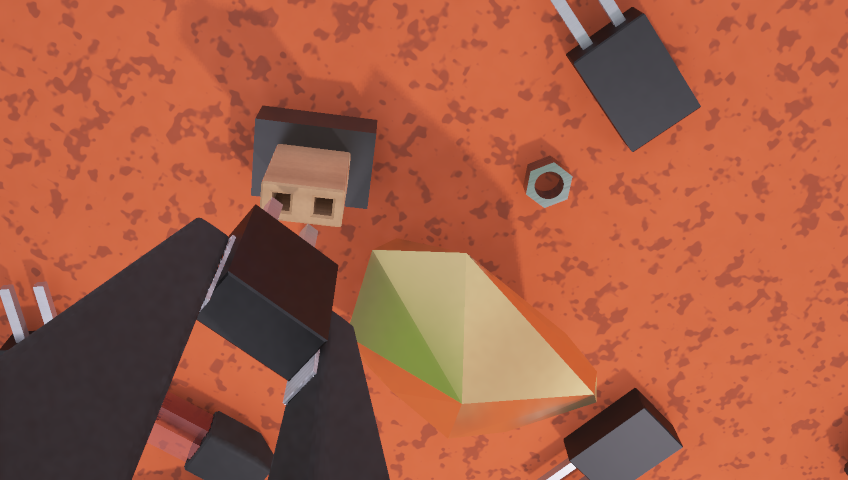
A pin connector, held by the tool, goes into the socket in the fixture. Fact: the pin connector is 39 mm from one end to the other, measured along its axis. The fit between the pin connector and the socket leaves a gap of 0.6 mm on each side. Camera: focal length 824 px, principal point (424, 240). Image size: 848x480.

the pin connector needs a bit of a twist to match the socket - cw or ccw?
ccw
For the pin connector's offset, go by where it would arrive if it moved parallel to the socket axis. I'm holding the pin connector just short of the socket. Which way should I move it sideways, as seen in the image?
Right.
